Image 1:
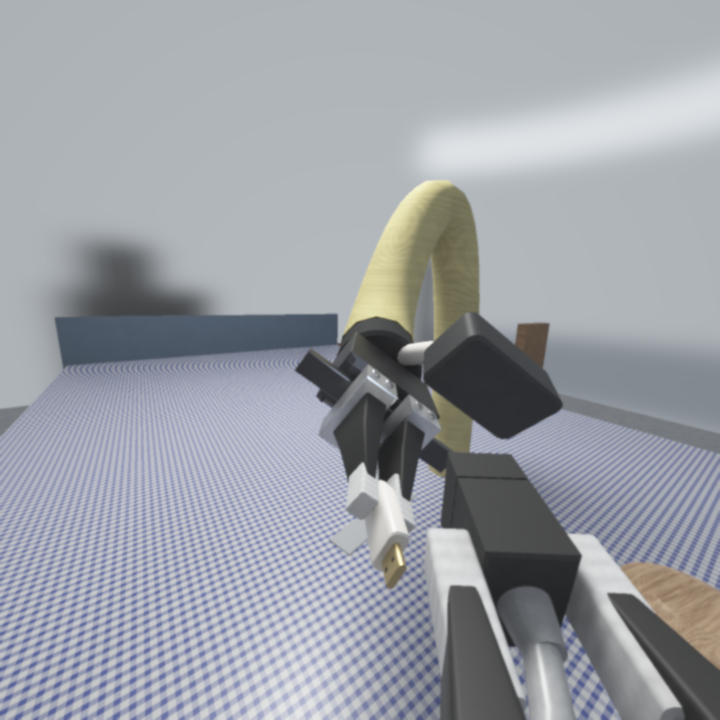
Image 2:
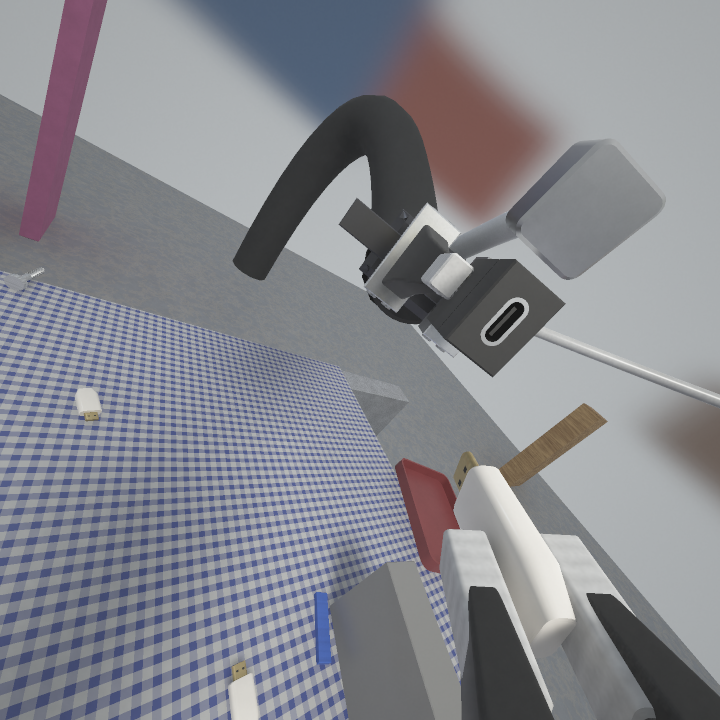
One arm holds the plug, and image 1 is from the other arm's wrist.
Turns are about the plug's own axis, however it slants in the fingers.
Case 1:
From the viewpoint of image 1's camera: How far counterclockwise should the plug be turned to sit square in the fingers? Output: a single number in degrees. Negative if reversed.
-10

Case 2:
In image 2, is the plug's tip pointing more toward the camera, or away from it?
Away
